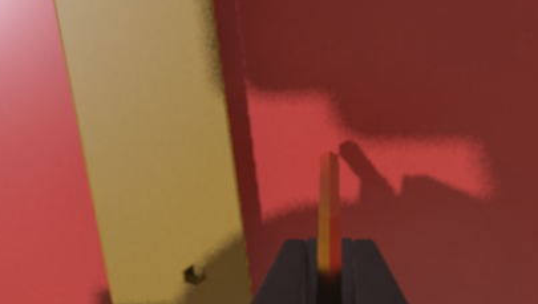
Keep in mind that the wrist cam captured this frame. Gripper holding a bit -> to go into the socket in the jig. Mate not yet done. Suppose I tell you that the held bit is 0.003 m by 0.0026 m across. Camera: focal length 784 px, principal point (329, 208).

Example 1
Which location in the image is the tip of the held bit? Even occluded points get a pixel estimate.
(329, 159)
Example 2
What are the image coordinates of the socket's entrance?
(194, 276)
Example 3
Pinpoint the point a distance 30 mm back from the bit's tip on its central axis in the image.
(329, 294)
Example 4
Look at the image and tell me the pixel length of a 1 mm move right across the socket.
6.9
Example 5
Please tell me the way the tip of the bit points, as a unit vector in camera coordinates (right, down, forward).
[0.00, -0.54, 0.84]
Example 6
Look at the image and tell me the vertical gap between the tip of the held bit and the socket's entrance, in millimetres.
2 mm
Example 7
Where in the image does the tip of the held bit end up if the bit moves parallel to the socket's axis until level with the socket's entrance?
(327, 156)
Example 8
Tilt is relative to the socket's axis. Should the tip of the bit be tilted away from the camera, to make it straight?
Yes
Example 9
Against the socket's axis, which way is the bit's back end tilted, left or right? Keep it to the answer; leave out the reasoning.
Left
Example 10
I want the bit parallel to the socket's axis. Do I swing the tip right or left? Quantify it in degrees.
Left, 9°
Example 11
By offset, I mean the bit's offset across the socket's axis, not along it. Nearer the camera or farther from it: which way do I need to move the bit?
Farther from it.
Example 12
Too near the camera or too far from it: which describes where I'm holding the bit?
Too near the camera.
